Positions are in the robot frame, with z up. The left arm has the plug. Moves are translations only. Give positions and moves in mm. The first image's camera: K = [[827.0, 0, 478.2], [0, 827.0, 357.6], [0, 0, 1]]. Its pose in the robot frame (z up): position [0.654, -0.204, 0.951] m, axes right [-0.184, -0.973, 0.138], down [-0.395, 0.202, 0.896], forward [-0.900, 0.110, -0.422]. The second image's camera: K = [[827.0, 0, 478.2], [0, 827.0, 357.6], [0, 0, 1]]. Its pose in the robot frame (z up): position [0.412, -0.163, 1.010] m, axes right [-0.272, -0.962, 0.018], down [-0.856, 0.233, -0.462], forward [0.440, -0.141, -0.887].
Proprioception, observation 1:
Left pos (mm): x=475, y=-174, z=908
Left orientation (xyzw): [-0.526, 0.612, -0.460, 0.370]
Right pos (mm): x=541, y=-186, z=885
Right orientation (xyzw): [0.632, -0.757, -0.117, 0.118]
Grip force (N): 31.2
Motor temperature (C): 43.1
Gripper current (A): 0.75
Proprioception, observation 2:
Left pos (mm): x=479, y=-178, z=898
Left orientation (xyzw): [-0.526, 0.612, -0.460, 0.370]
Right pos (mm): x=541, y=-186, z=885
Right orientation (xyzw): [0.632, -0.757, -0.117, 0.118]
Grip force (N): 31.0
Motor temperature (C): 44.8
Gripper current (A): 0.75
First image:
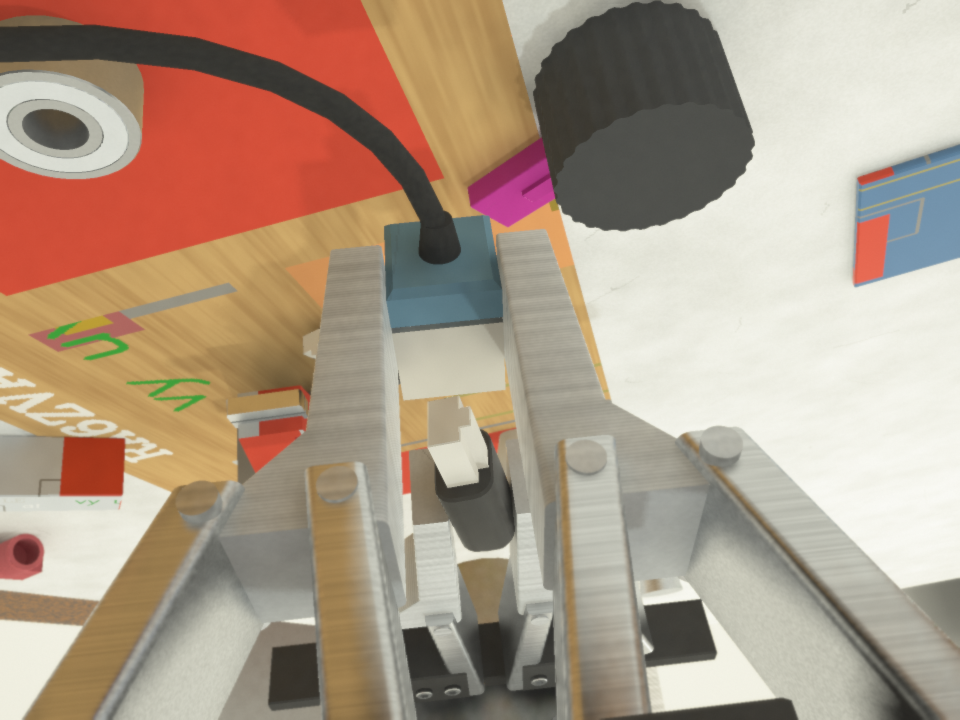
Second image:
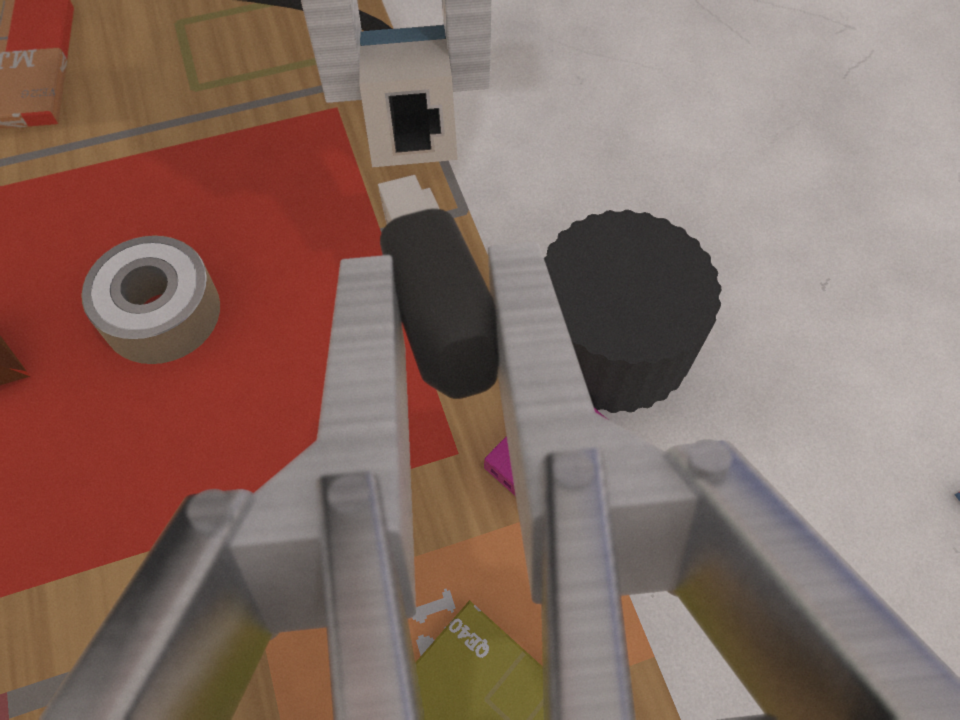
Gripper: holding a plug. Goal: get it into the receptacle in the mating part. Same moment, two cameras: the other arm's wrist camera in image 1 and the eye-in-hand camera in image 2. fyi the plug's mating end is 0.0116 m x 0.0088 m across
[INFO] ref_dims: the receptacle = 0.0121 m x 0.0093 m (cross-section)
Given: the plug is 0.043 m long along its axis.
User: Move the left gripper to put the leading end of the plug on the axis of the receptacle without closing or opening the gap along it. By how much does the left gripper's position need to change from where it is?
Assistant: x=1, y=-3, z=4
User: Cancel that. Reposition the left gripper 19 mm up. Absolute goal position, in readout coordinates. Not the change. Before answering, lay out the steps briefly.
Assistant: Now at x=479, y=-178, z=898
Move by x=0, y=0, z=19
x: 479 + 0 = 479
y: -178 + 0 = -178
z: 898 + 19 = 917
So: x=479, y=-178, z=917
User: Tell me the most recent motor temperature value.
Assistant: 44.8 C
